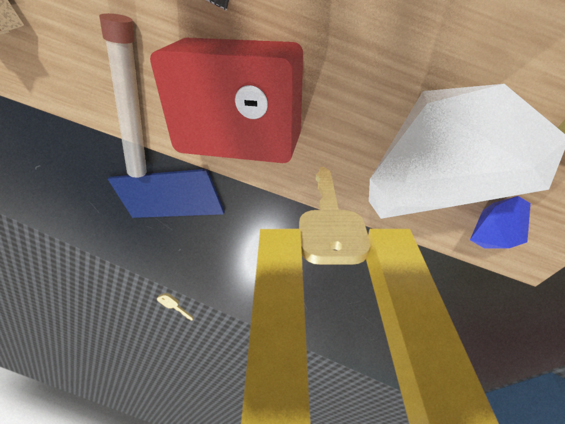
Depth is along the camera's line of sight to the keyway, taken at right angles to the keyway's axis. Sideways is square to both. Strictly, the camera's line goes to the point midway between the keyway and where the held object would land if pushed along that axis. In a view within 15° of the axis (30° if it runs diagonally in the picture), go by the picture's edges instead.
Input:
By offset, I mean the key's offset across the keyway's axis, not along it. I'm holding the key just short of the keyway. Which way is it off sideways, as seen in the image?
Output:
Right.
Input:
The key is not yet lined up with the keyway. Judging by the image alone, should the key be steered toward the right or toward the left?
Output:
Toward the left
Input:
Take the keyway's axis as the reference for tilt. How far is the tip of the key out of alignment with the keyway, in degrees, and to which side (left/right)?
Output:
10 degrees, left
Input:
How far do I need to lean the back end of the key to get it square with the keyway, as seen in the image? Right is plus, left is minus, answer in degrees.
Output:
-10°
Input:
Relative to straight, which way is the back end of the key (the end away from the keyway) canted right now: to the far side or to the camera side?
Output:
Camera side
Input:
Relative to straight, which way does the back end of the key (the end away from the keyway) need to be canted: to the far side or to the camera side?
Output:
Far side
